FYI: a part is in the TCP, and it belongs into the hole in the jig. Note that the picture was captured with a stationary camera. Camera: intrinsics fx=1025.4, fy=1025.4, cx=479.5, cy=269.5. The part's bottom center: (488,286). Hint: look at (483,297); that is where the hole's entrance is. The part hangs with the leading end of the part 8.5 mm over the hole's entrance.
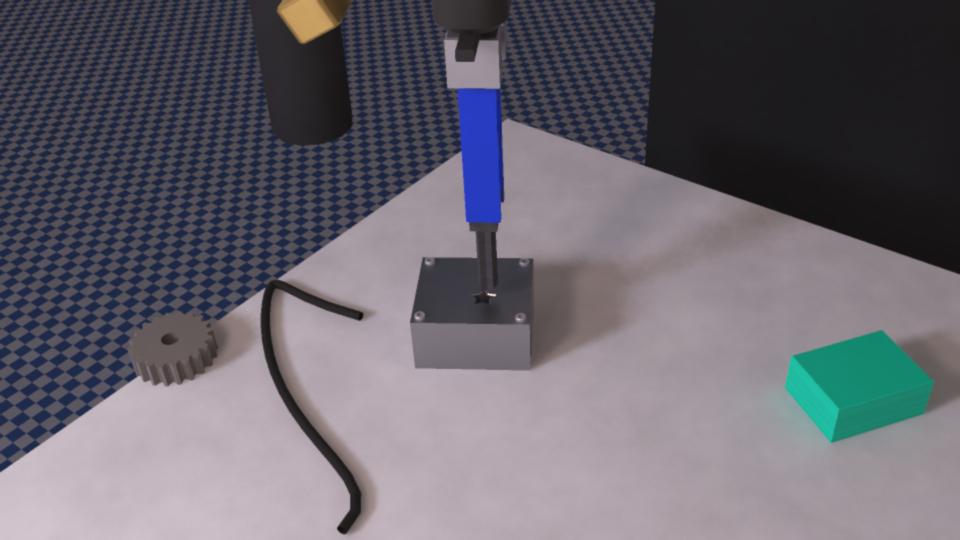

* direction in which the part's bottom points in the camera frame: [0.04, 0.79, 0.61]
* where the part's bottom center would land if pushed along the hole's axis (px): (488,297)
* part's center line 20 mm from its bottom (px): (486,261)
